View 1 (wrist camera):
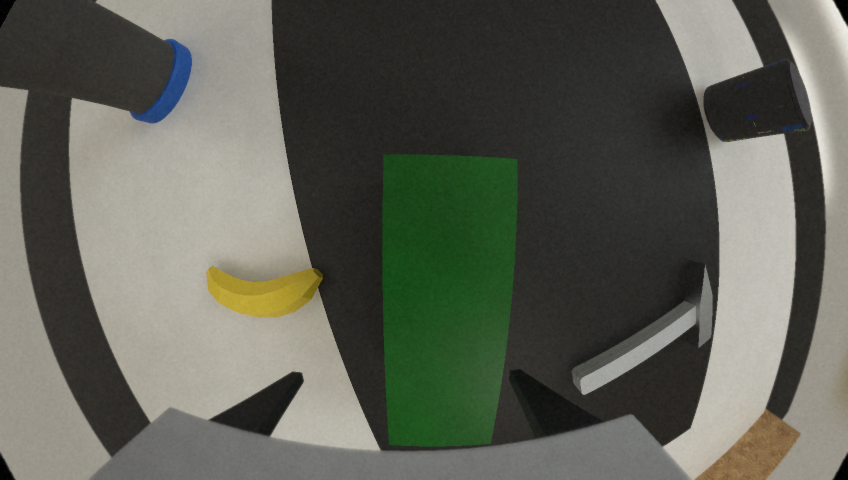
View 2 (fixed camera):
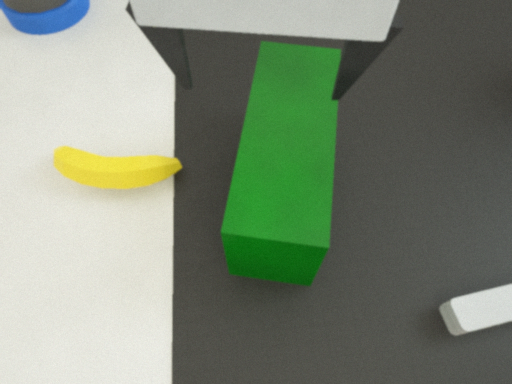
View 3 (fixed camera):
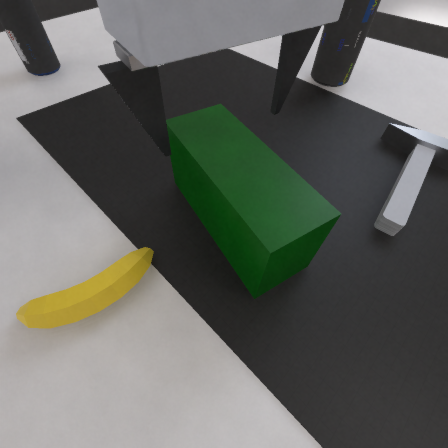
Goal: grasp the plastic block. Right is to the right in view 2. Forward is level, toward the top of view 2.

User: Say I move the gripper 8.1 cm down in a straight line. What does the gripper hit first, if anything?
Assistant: The plastic block
